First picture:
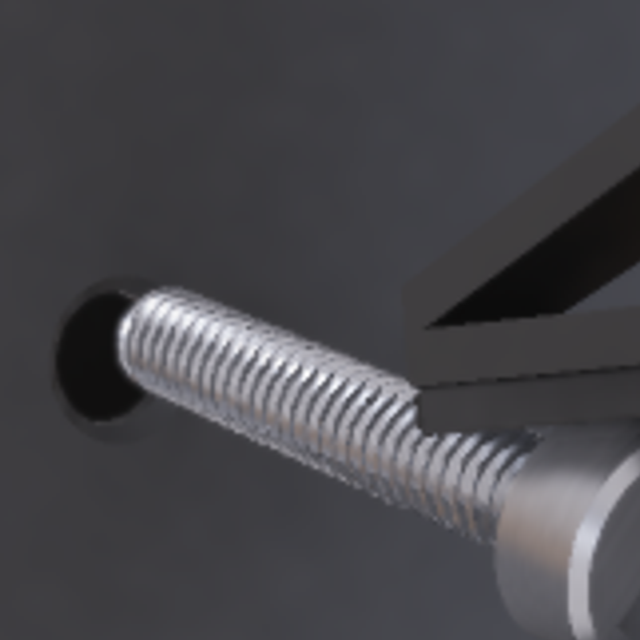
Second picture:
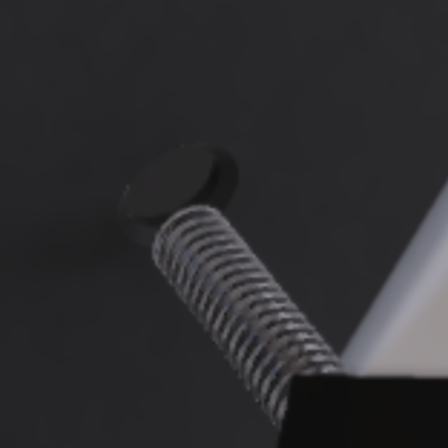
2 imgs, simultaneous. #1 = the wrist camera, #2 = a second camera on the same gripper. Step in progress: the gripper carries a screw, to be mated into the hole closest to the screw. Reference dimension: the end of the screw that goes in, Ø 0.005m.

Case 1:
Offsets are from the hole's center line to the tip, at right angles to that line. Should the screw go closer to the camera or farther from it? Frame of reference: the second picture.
Closer
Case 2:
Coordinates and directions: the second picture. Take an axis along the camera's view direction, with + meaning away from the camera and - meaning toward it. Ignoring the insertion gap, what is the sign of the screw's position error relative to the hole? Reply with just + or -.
+
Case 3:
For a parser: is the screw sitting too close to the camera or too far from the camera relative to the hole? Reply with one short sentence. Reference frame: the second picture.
It is too far from the camera.
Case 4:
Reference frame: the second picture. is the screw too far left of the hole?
yes
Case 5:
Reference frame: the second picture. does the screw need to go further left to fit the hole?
no
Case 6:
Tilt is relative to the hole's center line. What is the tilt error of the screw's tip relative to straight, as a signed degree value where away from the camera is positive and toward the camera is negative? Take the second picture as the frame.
+9°
